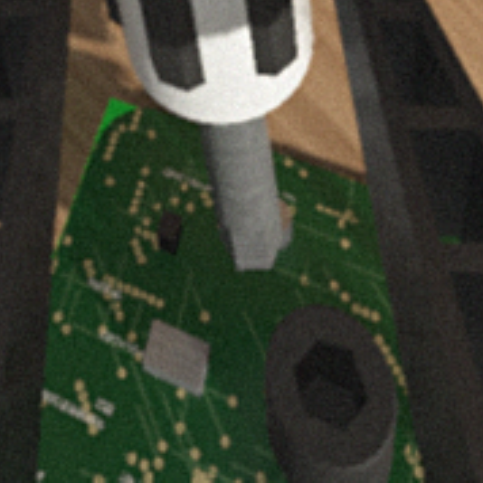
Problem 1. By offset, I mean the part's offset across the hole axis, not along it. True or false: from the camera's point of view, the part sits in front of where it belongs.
False
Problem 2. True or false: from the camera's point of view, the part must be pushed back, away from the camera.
False
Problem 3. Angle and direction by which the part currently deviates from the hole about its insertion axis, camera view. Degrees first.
18° counterclockwise
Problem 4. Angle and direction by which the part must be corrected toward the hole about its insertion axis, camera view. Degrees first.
18° clockwise
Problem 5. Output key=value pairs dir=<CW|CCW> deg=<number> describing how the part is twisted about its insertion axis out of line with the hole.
dir=CCW deg=18
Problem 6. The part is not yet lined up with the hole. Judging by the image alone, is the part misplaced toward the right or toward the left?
Toward the left
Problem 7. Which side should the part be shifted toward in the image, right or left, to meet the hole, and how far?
Right, 10.9 mm
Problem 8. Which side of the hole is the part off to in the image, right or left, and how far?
Left, 10.9 mm
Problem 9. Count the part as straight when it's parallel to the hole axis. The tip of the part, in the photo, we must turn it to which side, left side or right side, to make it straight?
left
